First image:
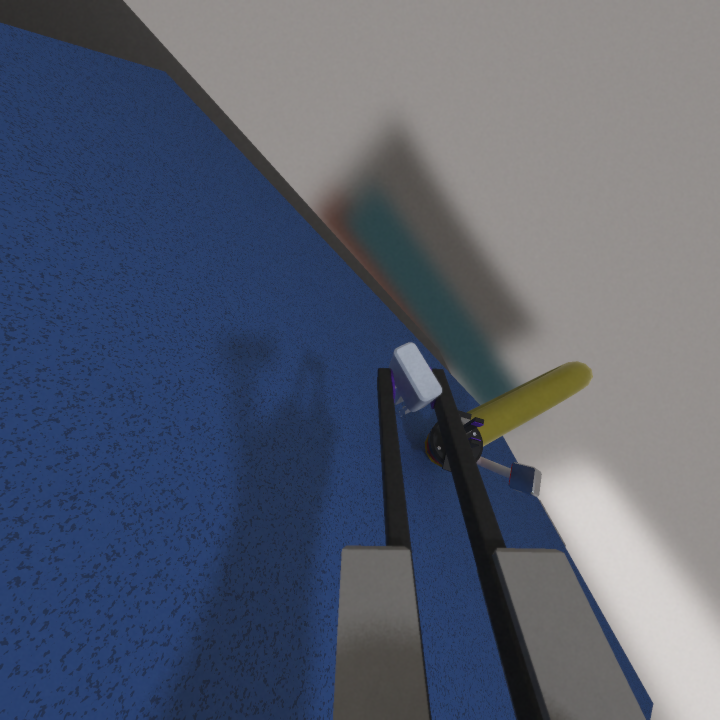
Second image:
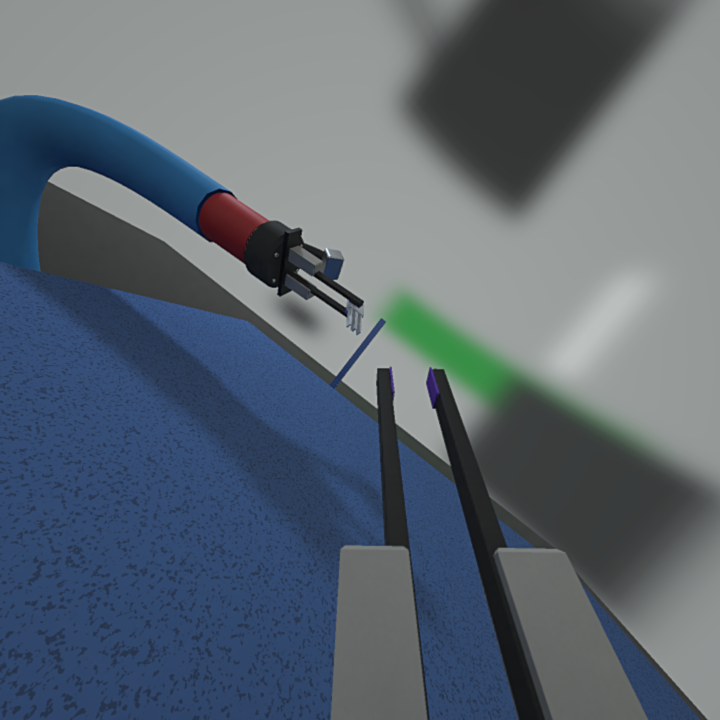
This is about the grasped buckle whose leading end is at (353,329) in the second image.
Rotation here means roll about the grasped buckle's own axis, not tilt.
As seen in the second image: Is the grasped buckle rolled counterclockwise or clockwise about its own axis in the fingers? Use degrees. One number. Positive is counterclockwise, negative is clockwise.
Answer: -27
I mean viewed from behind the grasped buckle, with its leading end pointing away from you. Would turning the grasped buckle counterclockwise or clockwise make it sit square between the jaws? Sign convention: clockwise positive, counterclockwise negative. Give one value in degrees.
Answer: +27
